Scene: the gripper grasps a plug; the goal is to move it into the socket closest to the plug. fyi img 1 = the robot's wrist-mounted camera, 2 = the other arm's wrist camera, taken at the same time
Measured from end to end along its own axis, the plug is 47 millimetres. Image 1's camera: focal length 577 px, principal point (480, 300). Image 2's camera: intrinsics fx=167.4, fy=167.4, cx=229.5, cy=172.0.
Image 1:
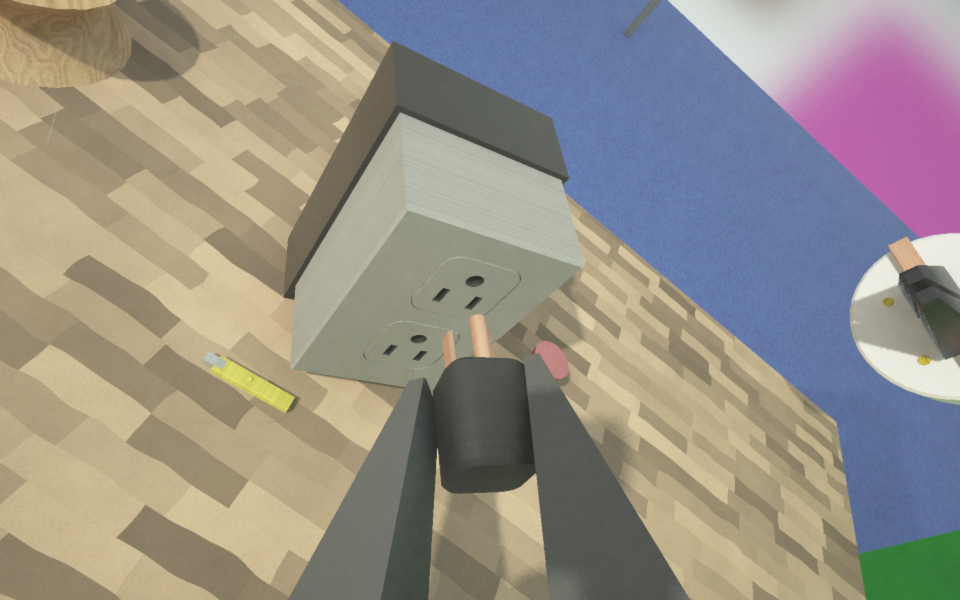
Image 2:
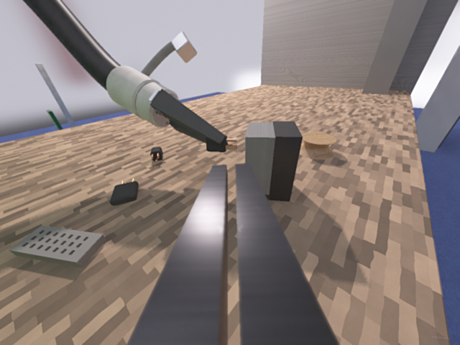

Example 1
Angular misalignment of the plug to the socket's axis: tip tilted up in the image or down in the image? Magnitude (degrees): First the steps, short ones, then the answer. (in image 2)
Tip at (236, 144)
30 mm back along its center line: (218, 143)
If it were straight, that would be at (218, 143)
The difference has a component of 0.2 px up in the image
At about 0.62 px/mm, that's 0.2 / 0.62 = 0.3 mm
Its back end leans asin(0.3 / 30) = 1° that way, so its tip points down in the image
Final answer: down, 1°
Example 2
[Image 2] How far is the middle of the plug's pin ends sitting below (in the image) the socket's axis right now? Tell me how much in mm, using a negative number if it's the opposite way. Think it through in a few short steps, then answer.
Tip at (236, 144), socket at (246, 146)
Gap along the axis ≈ 16.3 mm
Pushed straight in, it lands at (246, 144)
Its miss has a component of 2.1 px up in the image
Scale that way ≈ 0.64 px/mm
Offset = 2.1 / 0.64 = 3.3 mm
Final answer: -3.3
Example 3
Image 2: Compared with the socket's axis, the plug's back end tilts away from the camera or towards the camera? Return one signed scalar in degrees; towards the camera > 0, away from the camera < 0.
0
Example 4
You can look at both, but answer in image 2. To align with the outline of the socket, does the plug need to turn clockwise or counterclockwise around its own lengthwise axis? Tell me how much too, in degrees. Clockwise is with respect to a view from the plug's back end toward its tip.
clockwise, 15°
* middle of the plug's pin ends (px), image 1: (471, 327)
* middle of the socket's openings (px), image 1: (465, 291)
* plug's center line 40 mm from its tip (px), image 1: (489, 452)
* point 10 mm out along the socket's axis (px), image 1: (468, 316)
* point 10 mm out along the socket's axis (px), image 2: (240, 146)
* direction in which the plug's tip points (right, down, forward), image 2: [0.99, 0.06, -0.15]
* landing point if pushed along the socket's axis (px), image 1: (465, 285)
